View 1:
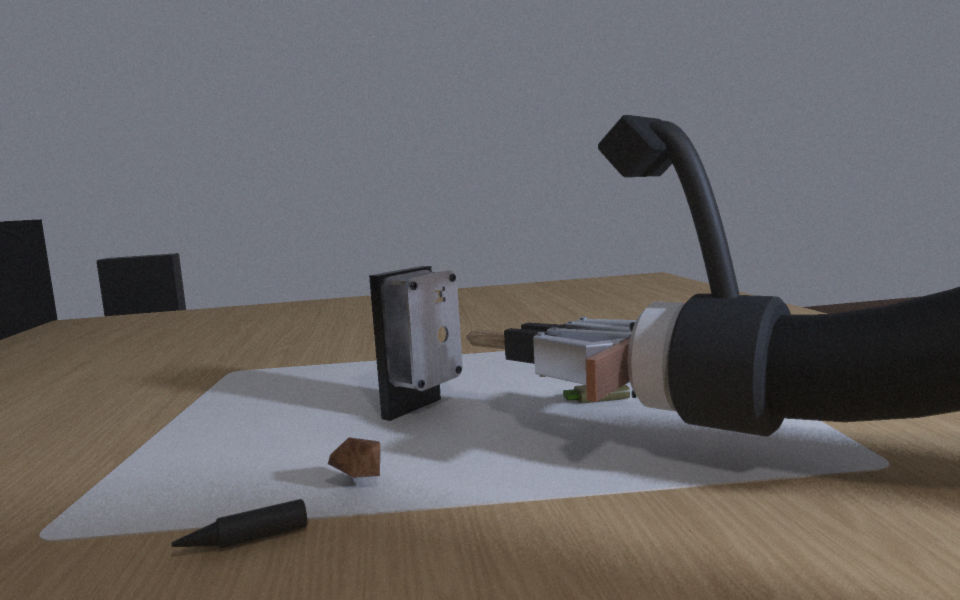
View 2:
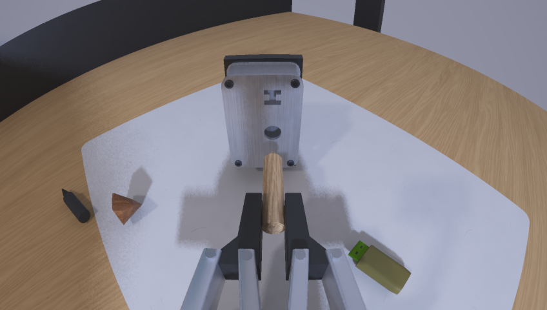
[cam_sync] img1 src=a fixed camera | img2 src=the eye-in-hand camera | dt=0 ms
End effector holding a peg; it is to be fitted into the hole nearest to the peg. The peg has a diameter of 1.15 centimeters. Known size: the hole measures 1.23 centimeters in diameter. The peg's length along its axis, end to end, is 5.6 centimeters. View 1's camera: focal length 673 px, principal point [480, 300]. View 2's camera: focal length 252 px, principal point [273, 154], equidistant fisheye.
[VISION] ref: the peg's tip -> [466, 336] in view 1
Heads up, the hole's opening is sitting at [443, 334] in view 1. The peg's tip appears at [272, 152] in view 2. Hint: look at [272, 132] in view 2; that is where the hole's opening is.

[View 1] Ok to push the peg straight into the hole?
Yes. It's lined up and straight, so guide it straight in.

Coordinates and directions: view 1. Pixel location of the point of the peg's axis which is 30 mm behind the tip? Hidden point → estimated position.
[502, 340]

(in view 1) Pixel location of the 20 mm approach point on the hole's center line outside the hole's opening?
[465, 336]

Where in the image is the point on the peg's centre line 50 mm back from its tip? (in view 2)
[273, 218]

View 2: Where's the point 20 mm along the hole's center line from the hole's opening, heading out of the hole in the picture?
[272, 151]

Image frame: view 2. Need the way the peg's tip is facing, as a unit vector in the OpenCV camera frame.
[-0.01, -0.67, 0.74]

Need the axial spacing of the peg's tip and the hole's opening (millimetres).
21 mm

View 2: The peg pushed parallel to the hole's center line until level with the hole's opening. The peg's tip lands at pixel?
[272, 132]

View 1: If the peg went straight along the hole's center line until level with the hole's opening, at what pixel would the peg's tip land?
[443, 334]
